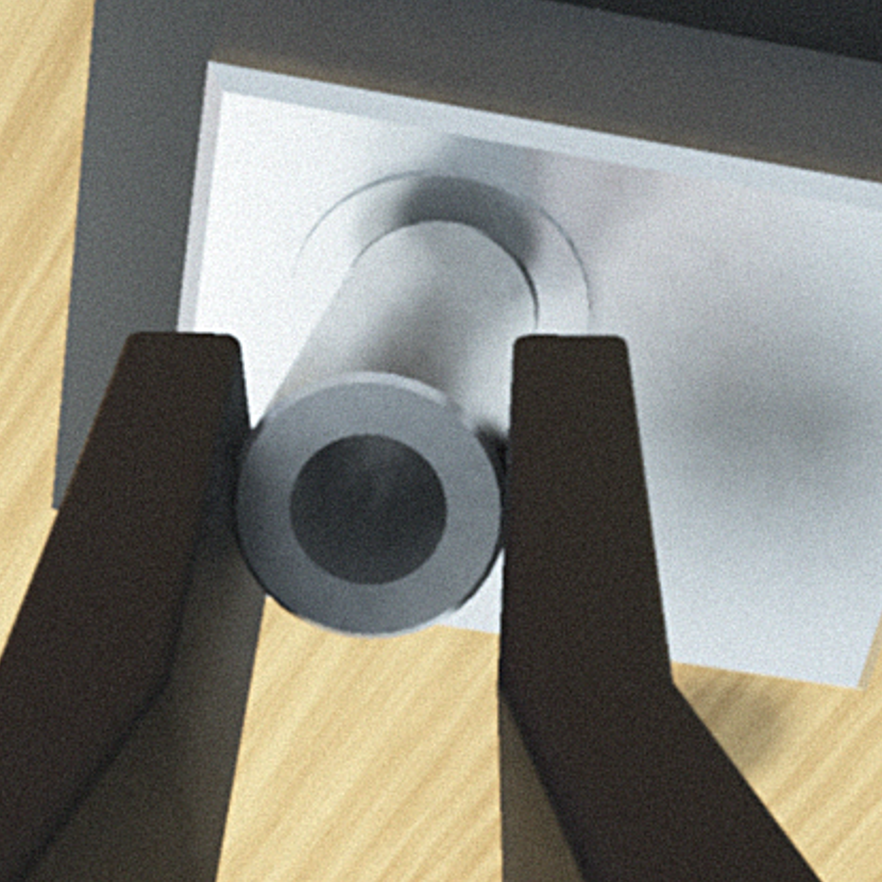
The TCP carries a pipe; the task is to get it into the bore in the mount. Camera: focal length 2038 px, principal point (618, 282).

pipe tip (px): (435, 320)
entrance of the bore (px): (439, 309)
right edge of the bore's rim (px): (538, 321)
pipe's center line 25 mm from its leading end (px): (408, 396)
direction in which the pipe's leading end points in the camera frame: [-0.01, -0.20, 0.98]
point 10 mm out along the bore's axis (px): (432, 368)
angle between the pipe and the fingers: 26 deg
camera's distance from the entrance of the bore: 18.3 cm
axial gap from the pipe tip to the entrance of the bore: 7 mm
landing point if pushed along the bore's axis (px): (440, 281)
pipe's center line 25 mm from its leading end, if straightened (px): (413, 490)
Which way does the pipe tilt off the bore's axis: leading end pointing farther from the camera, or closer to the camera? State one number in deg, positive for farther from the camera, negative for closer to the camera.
+18
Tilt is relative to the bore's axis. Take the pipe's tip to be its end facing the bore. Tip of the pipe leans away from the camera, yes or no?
Yes
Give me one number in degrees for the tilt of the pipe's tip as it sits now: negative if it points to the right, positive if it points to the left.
-3°
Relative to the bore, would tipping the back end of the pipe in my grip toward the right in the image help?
Yes
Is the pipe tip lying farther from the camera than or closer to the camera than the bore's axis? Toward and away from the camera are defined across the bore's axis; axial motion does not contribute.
closer
